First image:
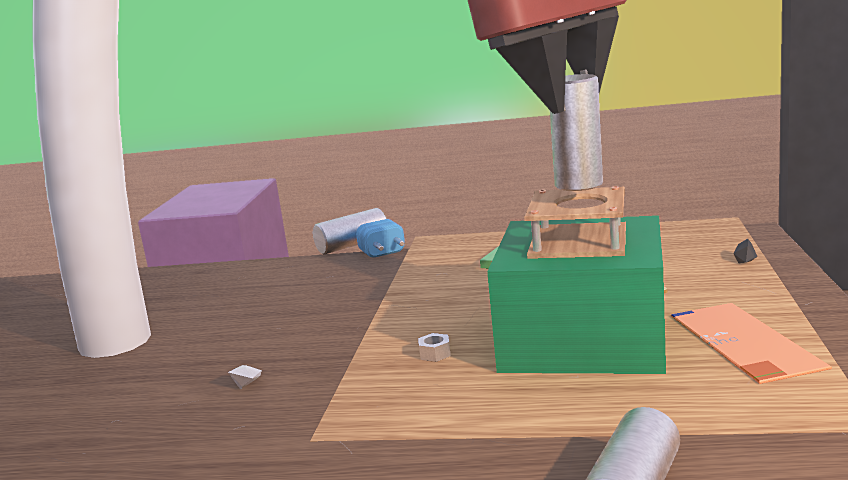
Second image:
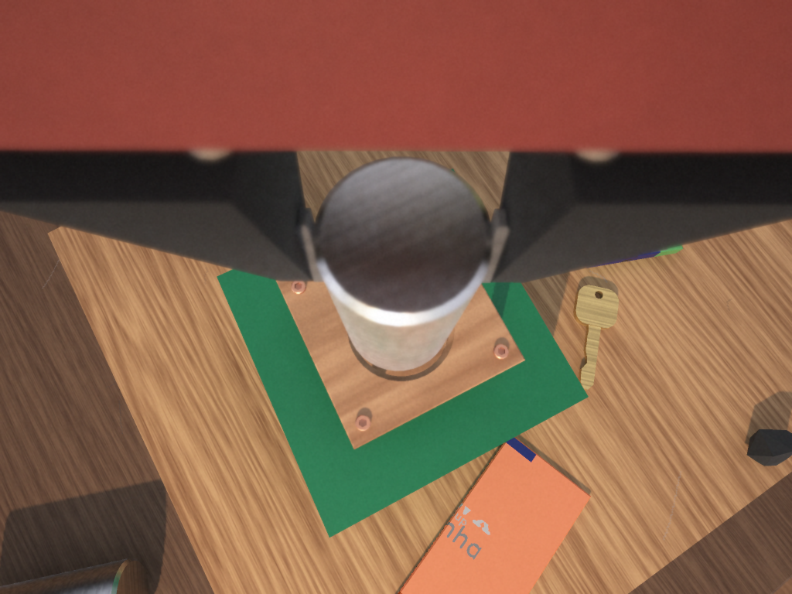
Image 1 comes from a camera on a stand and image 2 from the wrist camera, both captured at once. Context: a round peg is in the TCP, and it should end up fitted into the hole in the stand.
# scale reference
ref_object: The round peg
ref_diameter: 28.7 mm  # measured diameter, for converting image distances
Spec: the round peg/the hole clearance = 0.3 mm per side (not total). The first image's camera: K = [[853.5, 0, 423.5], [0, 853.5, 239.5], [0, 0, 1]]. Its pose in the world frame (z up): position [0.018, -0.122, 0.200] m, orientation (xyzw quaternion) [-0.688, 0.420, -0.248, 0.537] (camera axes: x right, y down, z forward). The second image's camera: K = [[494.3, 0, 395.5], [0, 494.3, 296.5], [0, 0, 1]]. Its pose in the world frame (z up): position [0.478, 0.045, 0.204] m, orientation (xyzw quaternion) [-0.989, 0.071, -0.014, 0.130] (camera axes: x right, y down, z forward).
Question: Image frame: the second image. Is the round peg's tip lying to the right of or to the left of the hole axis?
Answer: left
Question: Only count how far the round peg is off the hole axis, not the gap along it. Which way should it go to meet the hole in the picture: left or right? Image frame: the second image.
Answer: Right
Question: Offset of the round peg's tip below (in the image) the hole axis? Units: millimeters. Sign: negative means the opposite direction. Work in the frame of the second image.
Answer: 0.2
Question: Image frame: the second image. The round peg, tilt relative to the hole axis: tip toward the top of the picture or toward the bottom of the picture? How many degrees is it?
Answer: 0.0°
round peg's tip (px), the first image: (578, 185)
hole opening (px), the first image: (580, 200)
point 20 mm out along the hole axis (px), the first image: (578, 168)
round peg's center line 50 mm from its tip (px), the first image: (574, 102)
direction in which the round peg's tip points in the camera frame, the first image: [0.11, 0.95, 0.30]
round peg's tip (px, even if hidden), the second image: (398, 320)
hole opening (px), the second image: (401, 327)
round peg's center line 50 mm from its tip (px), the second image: (401, 263)
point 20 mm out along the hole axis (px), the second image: (402, 311)
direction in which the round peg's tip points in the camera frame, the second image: [-0.01, 0.26, 0.97]
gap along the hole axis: 9.9 mm
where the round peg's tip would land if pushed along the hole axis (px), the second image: (397, 327)
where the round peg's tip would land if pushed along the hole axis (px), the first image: (579, 201)
